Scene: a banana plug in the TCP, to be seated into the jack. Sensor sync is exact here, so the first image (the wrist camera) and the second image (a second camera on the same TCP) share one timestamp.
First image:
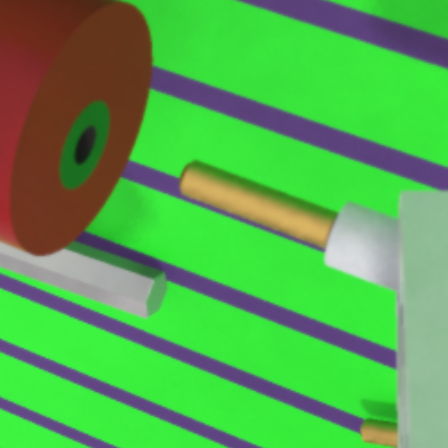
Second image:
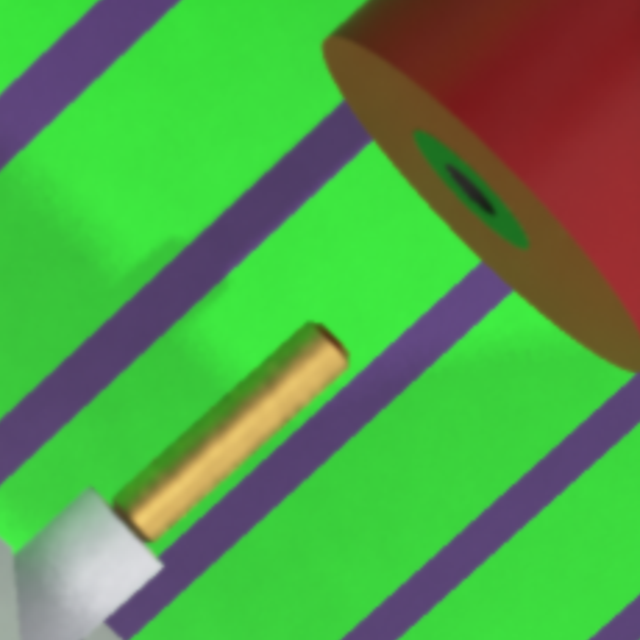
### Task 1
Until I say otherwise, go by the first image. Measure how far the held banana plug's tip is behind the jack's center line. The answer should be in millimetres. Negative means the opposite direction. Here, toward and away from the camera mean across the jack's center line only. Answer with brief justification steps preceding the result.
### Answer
The first image: leading end at [185, 175], jack at [85, 145]
The second image: leading end at [334, 338], jack at [471, 189]
Let g be the gap along the axis, d the offset away from the first image's camera, and s the offset downward in the first image
s ≈ -0.7 mm
In the first image it looks 11.0 mm out along the axis: 0.91 g + 0.4 d = 11.0
In the second image it looks 1.2 mm across the axis (down is positive): -1.0 d + 0.01 s = 1.2
Solving: g = 12.6 mm, d = -1.2 mm
Answer: -1.2
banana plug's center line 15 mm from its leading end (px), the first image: [312, 223]
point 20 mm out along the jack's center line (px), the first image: [248, 206]
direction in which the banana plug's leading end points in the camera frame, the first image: [-0.92, -0.32, 0.24]
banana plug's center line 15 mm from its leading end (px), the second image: [160, 494]
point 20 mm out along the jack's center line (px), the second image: [235, 401]
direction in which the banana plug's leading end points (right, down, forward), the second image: [0.73, -0.68, -0.09]
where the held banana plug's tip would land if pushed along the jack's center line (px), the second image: [483, 204]
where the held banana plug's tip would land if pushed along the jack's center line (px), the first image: [83, 137]
